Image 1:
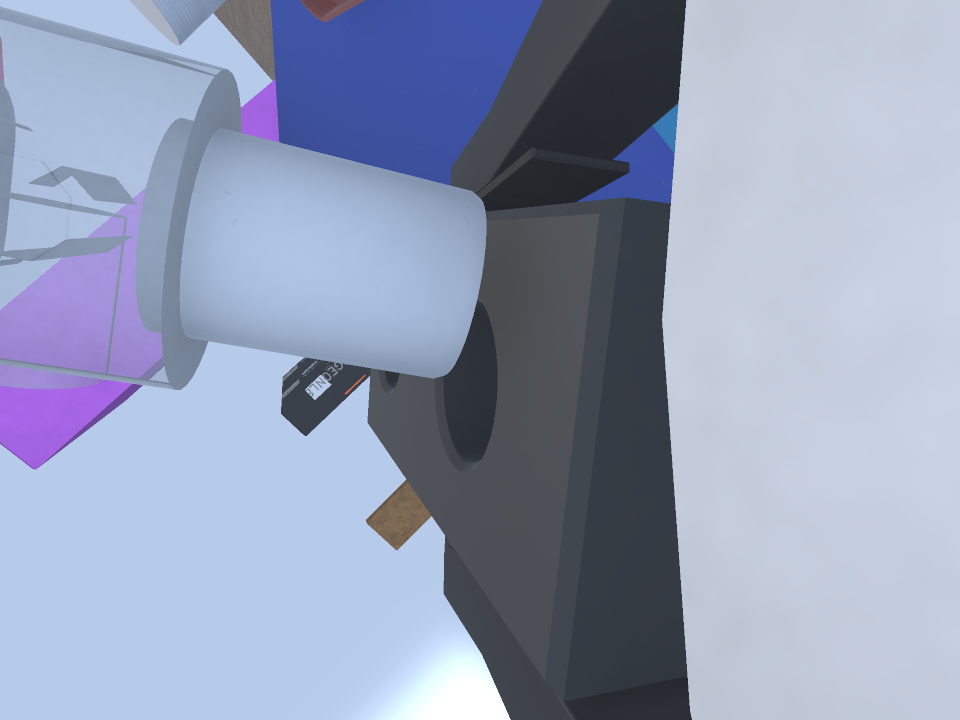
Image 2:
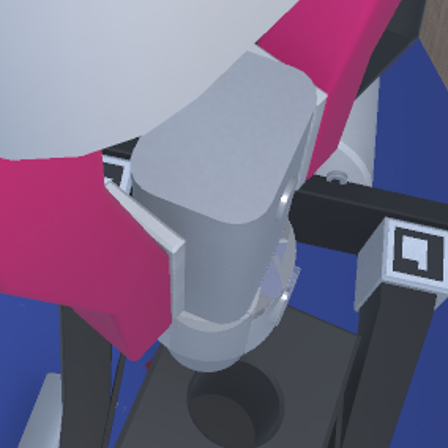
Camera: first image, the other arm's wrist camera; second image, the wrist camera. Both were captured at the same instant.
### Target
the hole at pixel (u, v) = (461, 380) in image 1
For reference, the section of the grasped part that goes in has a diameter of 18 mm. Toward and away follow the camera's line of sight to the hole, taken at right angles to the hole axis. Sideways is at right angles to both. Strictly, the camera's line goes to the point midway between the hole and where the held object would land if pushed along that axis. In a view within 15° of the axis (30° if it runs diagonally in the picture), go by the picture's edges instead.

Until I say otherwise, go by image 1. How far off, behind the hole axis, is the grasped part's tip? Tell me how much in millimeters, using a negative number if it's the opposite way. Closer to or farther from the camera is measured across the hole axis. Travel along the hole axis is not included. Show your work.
Image 1: tip at [457, 287], hole at [461, 380]
Image 2: tip at [206, 331], hole at [236, 401]
Let g be the gap along the axis, d the offset away from image 1's camera, and s the offset downward in image 1
s ≈ -9.8 mm
In image 1 it looks 0.5 mm out along the axis: 0.94 g + 0.34 d + 0.03 s = 0.5
In image 2 it looks 8.4 mm out along the axis: 0.4 g - 0.86 d + 0.31 s = 8.4
Solving: g = 4.8 mm, d = -11.0 mm
=> -11.0
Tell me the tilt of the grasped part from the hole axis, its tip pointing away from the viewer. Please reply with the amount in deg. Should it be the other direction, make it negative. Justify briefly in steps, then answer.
If it were straight, the grasped part would be seen about 71° from end-on
It's seen about 78° from end-on
Its rear end leans 78 - 71 = 7° away from the viewer, so its tip points toward the viewer
=> -7
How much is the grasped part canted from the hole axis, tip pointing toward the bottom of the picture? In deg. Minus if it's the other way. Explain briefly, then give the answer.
Tip at [457, 287]
30 mm back along its center line: [110, 215]
If it were straight, that would be at [93, 262]
The difference has a component of 53.5 px toward the top of the picture
At about 12.53 px/mm, that's 53.5 / 12.53 = 4.3 mm
Its rear end leans asin(4.3 / 30) = 8° that way, so its tip points toward the bottom of the picture
=> 8
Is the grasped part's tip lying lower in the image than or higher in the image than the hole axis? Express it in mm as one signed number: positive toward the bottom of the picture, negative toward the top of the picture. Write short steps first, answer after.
Tip at [457, 287], hole at [461, 380]
Gap along the axis ≈ 4.8 mm
Pushed straight in, it lands at [503, 290]
Its miss has a component of 91.2 px toward the top of the picture
Scale that way ≈ 9.35 px/mm
Offset = 91.2 / 9.35 = 9.8 mm
=> -9.8
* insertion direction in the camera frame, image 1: [0.93, 0.02, 0.37]
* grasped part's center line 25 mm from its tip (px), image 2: [210, 286]
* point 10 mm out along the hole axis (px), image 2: [247, 384]
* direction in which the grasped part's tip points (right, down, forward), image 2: [0.02, 0.41, 0.91]
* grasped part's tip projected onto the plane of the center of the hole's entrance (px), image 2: [202, 340]
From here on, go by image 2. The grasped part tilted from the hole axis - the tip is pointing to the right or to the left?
right
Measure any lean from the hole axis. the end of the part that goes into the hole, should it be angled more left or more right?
left
